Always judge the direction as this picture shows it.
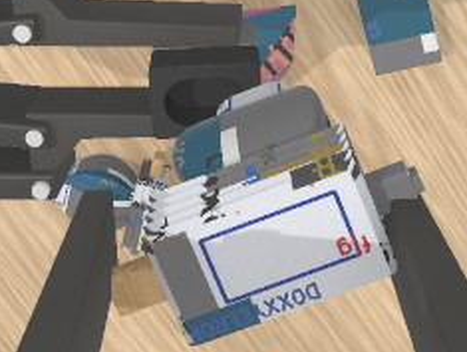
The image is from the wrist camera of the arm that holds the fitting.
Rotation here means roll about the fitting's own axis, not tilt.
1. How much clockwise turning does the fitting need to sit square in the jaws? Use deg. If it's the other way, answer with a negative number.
19
